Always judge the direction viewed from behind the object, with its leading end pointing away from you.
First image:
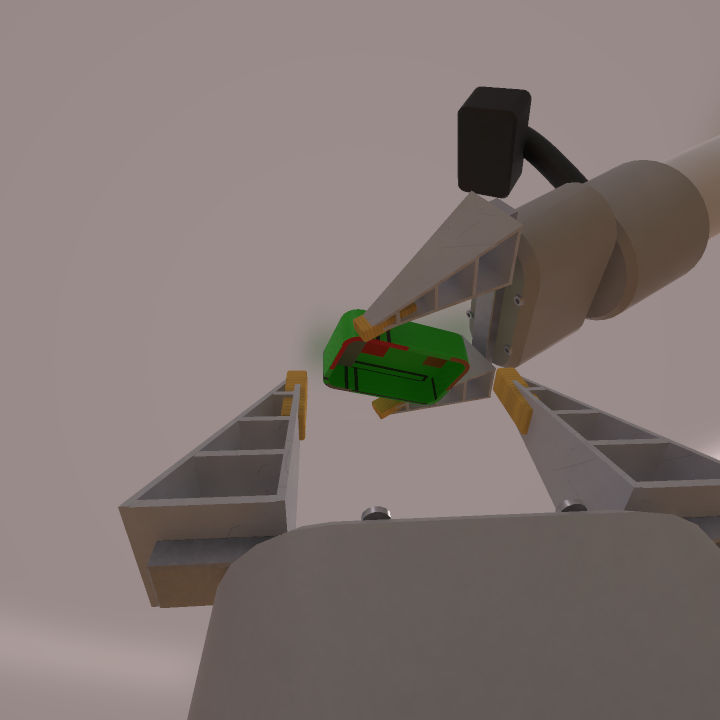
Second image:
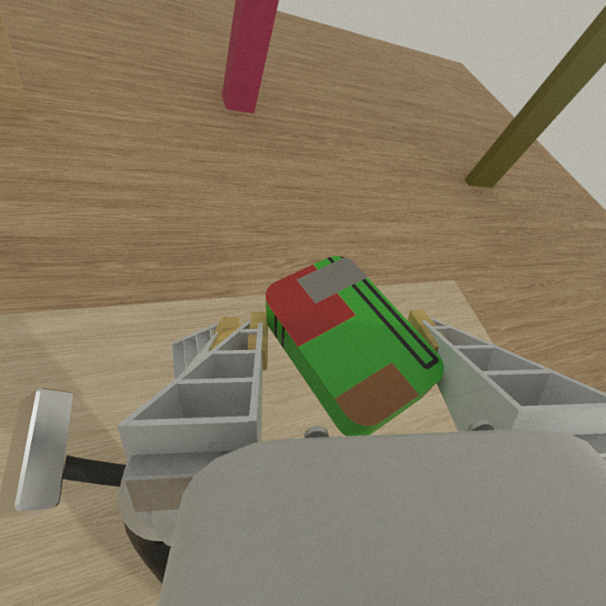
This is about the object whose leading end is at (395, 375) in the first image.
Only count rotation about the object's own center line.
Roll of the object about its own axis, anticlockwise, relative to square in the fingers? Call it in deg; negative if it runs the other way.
30
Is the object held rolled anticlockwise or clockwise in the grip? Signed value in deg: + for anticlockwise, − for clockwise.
30
